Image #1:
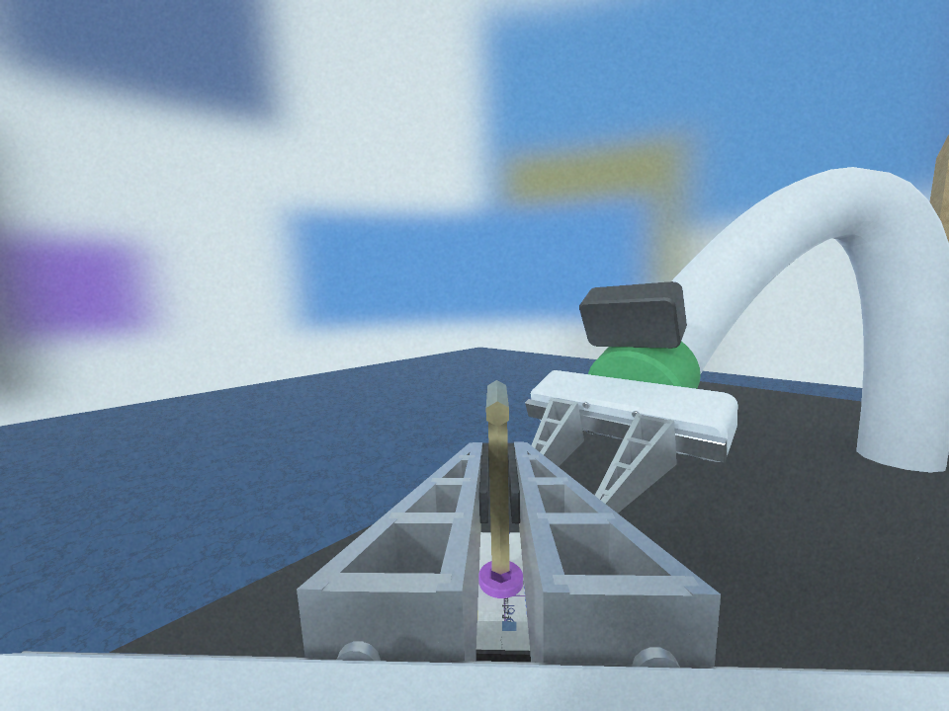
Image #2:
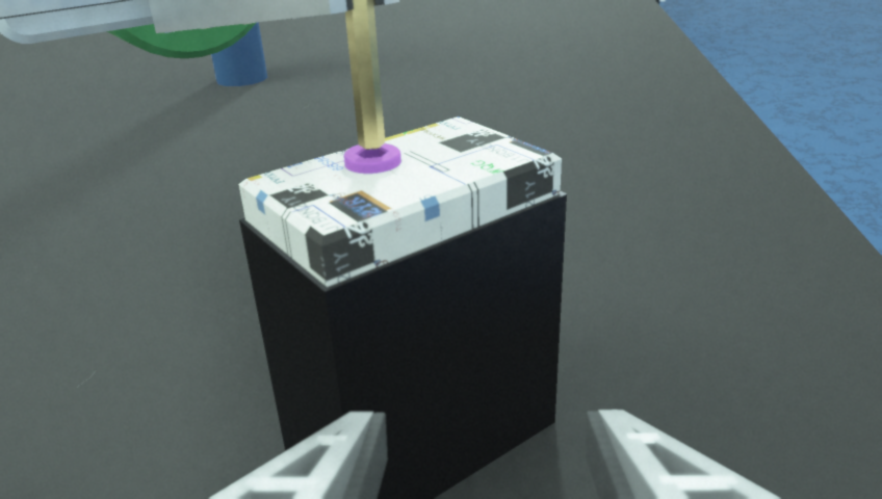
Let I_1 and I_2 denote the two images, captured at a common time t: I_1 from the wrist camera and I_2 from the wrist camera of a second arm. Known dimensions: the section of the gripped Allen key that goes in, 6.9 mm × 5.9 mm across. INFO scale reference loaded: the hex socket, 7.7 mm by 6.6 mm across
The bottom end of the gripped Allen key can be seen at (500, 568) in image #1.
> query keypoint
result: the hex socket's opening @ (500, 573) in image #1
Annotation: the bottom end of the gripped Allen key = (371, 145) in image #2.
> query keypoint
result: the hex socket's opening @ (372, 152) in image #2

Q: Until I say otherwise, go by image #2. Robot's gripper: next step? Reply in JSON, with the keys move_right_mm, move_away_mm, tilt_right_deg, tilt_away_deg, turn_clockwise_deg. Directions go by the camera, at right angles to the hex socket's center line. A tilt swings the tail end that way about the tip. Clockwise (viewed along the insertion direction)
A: {"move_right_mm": -0.1, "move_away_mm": 0.2, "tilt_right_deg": 0, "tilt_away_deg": 0, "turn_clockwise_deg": 0}
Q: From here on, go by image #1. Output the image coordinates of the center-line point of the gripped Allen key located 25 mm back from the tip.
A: (499, 499)
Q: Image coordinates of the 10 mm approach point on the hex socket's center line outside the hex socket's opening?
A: (500, 546)
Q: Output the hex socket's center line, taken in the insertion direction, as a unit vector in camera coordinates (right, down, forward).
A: [0.03, 0.99, 0.16]
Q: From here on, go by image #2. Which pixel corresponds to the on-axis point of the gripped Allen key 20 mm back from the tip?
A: (364, 68)
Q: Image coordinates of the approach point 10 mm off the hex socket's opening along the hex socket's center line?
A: (368, 114)
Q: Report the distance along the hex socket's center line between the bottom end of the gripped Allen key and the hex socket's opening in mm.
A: 1.9 mm
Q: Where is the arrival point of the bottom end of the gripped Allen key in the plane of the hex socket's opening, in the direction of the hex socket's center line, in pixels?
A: (372, 152)
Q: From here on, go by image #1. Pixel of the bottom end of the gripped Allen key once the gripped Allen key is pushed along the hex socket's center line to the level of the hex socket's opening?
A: (500, 573)
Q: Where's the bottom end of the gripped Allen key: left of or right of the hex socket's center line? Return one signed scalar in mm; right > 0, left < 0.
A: 0.0
